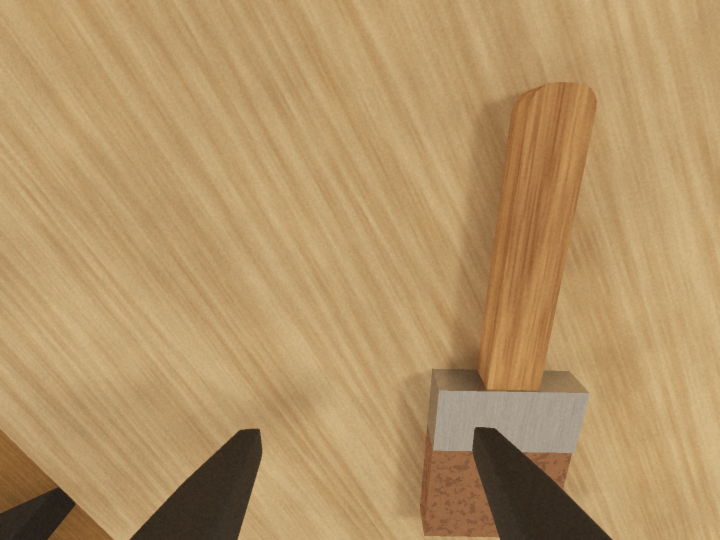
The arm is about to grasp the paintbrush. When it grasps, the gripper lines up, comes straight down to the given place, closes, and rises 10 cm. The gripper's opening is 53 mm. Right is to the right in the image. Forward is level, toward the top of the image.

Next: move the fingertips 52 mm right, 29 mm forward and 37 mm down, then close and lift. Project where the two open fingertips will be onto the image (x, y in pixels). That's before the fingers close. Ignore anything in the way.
[445, 281] and [612, 279]

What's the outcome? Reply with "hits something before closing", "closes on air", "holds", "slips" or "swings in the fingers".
holds

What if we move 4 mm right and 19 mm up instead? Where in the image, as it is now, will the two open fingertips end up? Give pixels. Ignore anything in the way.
[256, 511] and [519, 510]
